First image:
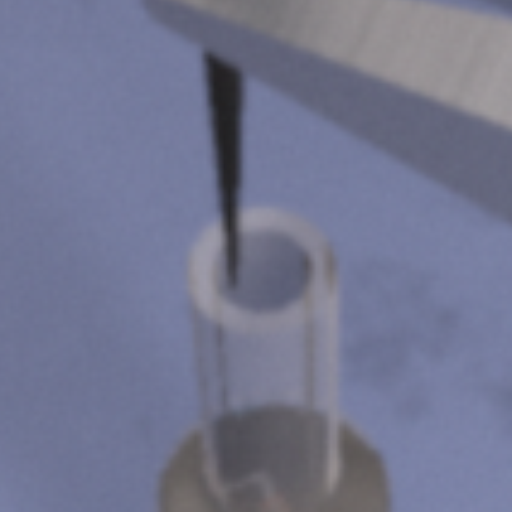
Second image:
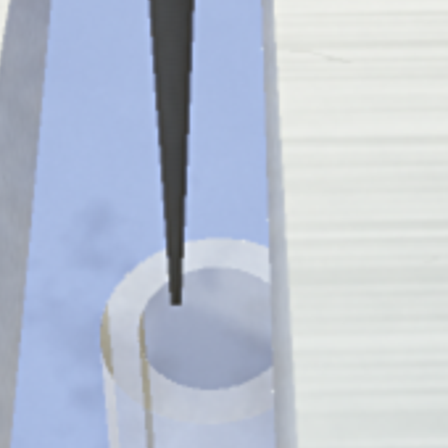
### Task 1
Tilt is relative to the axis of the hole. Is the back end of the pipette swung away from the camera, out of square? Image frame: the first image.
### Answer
Yes

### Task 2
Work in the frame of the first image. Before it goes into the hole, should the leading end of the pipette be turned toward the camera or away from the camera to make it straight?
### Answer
away

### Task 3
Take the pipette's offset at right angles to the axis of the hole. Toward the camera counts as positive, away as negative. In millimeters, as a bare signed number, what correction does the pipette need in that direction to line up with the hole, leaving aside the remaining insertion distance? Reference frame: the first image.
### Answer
-1.9

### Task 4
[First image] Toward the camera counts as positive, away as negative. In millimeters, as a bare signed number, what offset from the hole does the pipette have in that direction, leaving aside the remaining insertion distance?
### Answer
1.9

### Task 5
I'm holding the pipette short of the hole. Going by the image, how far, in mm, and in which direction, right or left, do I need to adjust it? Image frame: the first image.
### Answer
3.9 mm, right
